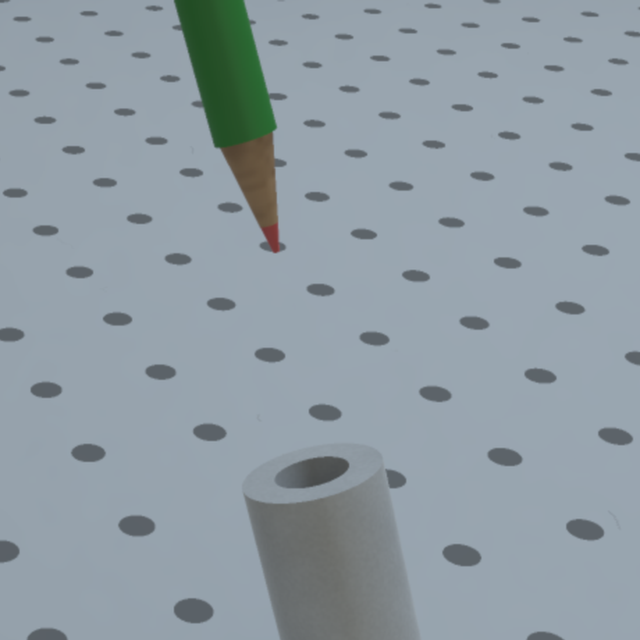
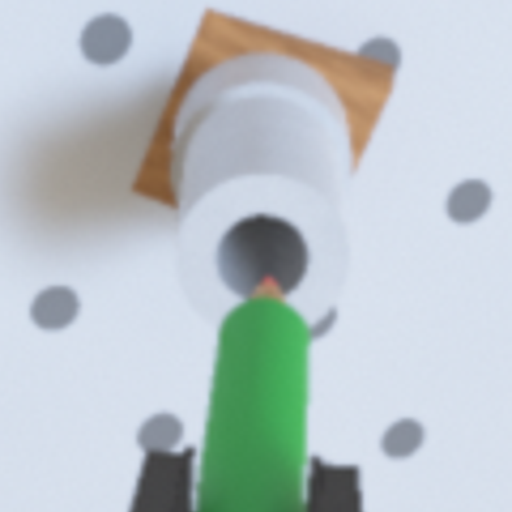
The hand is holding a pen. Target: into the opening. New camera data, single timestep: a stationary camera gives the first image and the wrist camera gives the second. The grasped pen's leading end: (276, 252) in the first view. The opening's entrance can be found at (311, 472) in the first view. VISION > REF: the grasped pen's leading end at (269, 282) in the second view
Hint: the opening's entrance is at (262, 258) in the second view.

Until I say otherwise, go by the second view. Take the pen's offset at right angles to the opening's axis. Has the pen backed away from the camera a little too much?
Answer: No
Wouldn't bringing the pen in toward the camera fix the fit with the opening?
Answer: No
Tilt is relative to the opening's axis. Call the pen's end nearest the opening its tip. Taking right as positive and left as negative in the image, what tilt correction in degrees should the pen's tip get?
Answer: -2°
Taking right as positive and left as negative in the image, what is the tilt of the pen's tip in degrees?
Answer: 2°
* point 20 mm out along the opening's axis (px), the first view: (286, 363)
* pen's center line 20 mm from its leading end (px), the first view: (245, 135)
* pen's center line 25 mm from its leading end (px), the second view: (262, 357)
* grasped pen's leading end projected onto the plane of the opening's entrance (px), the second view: (267, 194)
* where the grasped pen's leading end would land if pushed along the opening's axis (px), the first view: (321, 450)
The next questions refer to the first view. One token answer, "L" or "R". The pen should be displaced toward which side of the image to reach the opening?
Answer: L
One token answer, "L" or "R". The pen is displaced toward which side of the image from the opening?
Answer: R
